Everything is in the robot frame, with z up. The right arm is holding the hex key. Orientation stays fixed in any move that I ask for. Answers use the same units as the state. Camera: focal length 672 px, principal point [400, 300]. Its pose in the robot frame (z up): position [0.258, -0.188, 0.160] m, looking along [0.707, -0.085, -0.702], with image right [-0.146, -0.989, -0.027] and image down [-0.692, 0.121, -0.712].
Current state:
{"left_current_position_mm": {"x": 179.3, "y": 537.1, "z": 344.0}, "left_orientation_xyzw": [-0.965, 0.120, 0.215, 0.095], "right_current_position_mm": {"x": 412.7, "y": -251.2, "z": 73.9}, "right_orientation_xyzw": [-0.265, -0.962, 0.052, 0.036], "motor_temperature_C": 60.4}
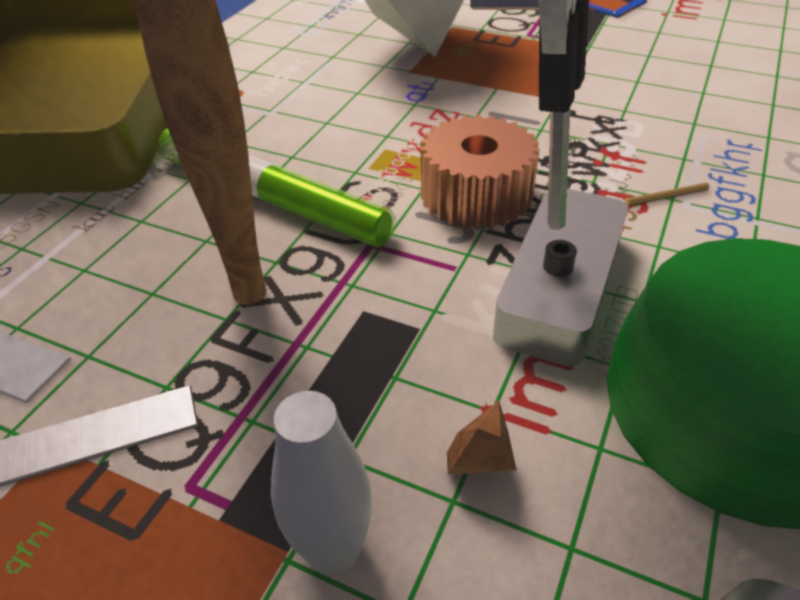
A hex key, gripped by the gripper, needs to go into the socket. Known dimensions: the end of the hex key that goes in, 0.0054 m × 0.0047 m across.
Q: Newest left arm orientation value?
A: [-0.965, 0.120, 0.215, 0.095]
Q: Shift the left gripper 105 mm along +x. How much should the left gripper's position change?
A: {"x": 105.0, "y": 0.0, "z": 0.0}
